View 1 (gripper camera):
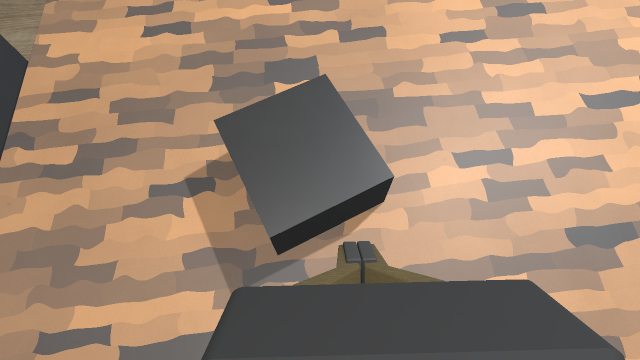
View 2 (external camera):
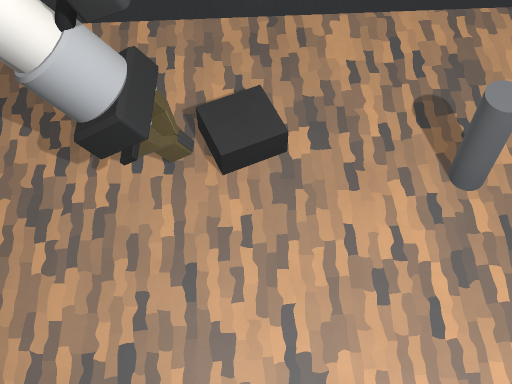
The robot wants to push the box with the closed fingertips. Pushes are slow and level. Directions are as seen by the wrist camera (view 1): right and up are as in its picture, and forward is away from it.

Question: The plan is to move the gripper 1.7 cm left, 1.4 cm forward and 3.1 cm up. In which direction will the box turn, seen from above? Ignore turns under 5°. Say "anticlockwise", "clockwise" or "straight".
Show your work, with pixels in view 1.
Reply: The push goes from (356, 271) to (316, 195).
In view 1, it goes mostly up.
The center of mass is at (302, 162).
The push's line passes through the center of mass.
Pushing up, through the center of mass, slides it with almost no turn.
Answer: straight

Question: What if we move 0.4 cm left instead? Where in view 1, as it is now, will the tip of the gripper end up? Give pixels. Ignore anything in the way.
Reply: (347, 271)

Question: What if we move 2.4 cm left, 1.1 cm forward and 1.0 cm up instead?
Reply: (300, 242)

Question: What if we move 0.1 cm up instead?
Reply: (357, 268)

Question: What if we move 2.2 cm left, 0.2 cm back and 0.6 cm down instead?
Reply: (303, 286)

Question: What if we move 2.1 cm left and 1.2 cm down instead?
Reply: (304, 300)

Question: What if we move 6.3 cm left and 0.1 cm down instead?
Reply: (204, 272)
